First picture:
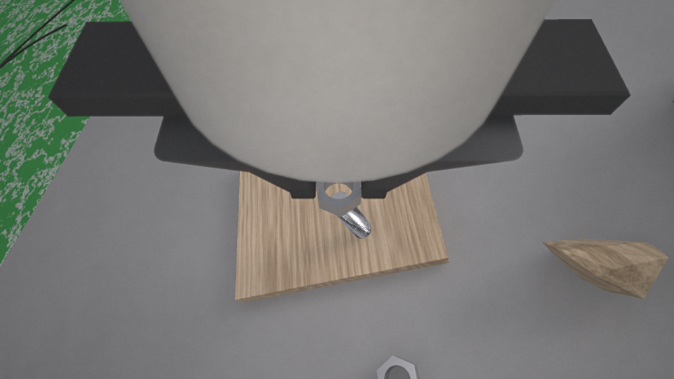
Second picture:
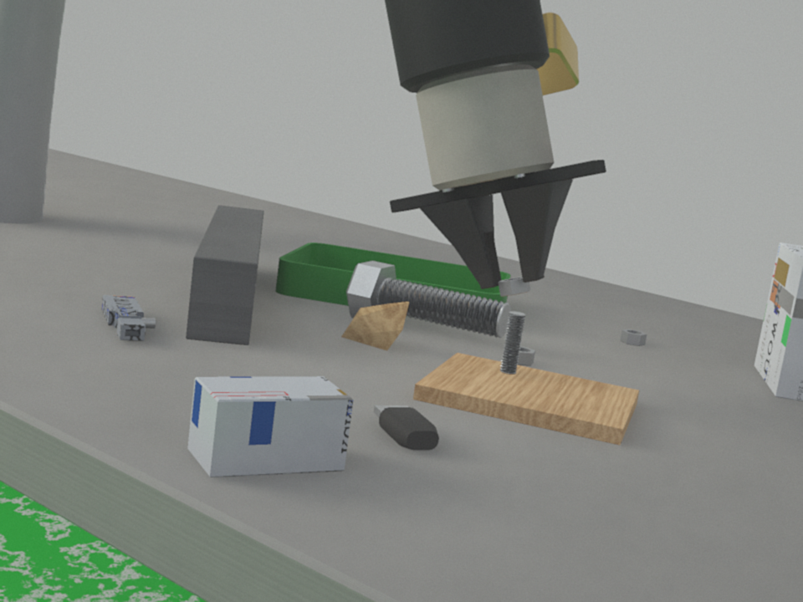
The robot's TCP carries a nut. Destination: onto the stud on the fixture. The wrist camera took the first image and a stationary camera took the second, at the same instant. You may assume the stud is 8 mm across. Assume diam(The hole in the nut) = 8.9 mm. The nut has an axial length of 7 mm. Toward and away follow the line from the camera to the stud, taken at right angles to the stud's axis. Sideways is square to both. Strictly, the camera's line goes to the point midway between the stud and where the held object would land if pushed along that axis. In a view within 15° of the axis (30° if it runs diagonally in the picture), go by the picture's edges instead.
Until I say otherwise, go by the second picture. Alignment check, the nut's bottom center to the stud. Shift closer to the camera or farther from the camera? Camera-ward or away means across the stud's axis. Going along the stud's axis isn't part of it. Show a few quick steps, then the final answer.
The second picture: bottom at (515, 293), stud at (517, 313)
The first picture: bottom at (338, 195), stud at (339, 201)
Let g be the gap along the axis, d the offset away from the second picture's camera, and s the offset to the right in the second picture
s ≈ -2.1 mm
In the second picture it looks 8.9 mm out along the axis: 0.98 g + 0.19 d = 8.9
In the first picture it looks 1.6 mm out along the axis: 0.52 g - 0.81 d + 0.28 s = 1.6
Solving: g = 8.5 mm, d = 2.8 mm
So: closer
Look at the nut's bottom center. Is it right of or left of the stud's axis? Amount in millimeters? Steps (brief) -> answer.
Bottom at (515, 293), stud at (517, 313)
Gap along the axis ≈ 8.5 mm
Pushed straight on, it lands at (512, 311)
Its miss has a component of 4.7 px left
Scale that way ≈ 2.17 px/mm
Offset = 4.7 / 2.17 = 2.2 mm
So: 2.2 mm left
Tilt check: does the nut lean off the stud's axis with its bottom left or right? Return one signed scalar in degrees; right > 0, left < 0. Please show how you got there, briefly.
Bottom at (515, 293)
10 mm back along its center line: (511, 272)
If it were straight, that would be at (519, 272)
The difference has a component of 7.1 px left
At about 2.18 px/mm, that's 7.1 / 2.18 = 3.3 mm
Its top leans asin(3.3 / 10) = 19° that way, so its bottom points right
So: 19
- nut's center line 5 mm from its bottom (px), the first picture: (338, 188)
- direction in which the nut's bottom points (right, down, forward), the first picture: [0.01, 0.47, 0.88]
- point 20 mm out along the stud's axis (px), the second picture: (524, 270)
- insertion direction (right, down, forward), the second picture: [-0.13, 0.97, 0.19]
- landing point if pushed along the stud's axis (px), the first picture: (347, 206)
